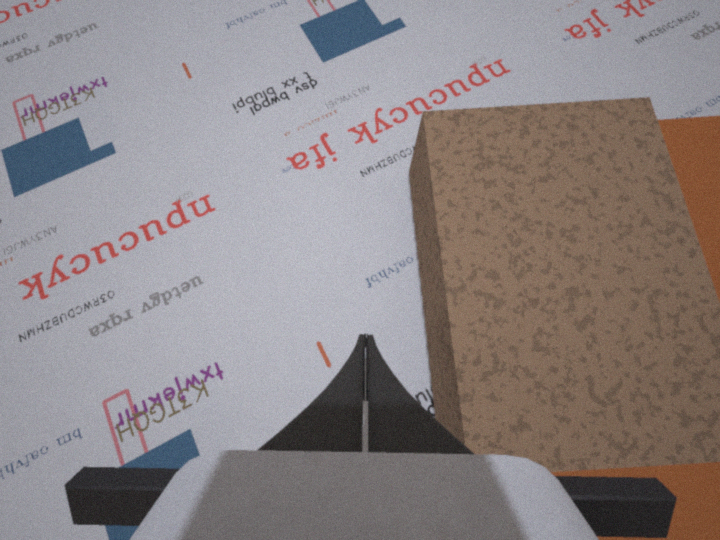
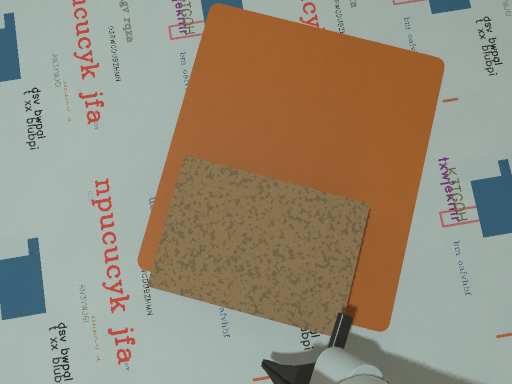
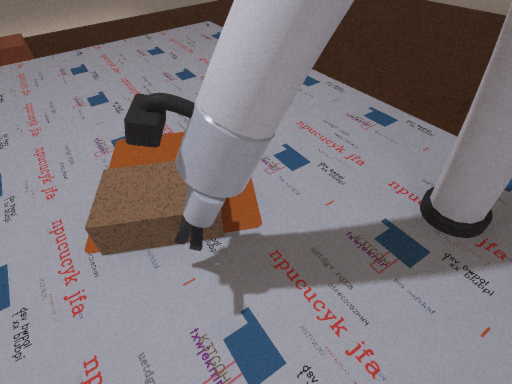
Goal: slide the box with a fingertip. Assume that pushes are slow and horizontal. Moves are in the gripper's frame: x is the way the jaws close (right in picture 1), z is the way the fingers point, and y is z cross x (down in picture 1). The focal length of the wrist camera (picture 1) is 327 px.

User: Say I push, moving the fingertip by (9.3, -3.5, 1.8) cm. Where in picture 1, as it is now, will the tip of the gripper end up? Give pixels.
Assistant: (555, 265)

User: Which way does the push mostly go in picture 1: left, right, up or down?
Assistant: right

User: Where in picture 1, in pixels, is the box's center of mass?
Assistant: (539, 274)

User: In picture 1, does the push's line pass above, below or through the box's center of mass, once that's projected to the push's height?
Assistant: Through it

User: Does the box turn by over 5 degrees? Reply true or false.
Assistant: false
